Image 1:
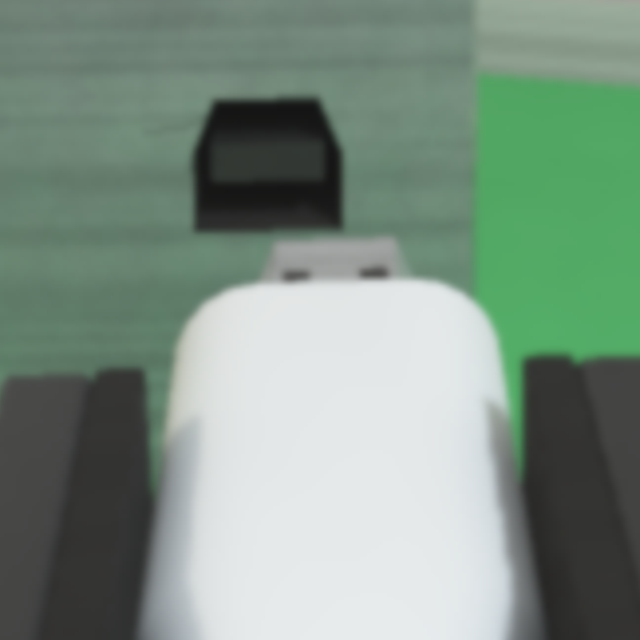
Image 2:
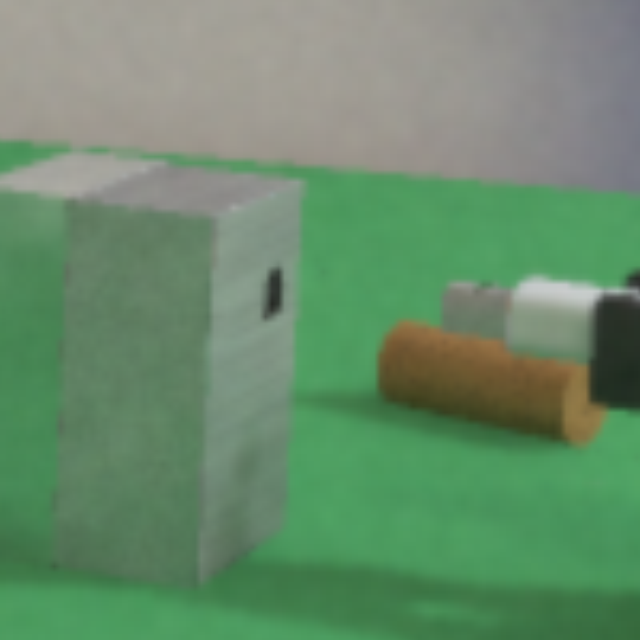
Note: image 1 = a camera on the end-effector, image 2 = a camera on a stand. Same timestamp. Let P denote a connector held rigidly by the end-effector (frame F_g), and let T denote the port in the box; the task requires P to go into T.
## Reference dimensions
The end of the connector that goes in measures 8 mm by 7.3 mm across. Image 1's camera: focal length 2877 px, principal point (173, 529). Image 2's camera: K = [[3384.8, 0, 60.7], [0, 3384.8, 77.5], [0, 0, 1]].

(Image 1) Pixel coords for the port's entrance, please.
(267, 165)

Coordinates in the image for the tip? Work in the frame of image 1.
(336, 311)

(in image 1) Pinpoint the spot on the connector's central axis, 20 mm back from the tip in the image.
(338, 467)

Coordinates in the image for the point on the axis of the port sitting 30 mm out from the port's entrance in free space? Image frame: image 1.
(260, 335)

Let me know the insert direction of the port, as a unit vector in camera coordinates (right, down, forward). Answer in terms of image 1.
[0.04, -0.39, 0.92]

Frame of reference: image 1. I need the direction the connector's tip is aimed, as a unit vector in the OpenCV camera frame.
[0.05, -0.39, 0.92]

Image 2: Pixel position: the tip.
(448, 305)

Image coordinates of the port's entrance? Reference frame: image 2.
(273, 292)

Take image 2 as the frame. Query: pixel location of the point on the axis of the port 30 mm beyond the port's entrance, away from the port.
(446, 315)

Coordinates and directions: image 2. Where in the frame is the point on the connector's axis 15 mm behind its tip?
(536, 317)

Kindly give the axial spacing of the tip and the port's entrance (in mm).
29.1

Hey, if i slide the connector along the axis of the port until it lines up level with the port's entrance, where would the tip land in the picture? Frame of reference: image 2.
(281, 283)

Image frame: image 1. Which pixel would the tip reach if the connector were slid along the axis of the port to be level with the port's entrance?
(331, 150)

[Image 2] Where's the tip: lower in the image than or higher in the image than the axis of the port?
Higher

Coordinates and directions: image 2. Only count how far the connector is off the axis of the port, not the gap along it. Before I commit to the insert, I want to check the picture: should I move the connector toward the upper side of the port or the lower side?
Move it toward the lower side in the picture.

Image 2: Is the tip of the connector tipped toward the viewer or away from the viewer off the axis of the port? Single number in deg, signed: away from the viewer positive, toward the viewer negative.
0

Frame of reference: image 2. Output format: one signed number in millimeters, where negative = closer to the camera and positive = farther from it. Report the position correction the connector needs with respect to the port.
-3.4

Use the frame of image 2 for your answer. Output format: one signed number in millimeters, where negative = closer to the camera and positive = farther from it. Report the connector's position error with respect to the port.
3.4

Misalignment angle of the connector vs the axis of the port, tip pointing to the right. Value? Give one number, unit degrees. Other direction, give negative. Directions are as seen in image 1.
0

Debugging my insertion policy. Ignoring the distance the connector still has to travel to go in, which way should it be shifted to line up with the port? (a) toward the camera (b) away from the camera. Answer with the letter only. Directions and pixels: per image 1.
b

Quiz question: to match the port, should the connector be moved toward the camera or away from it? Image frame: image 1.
Away from it
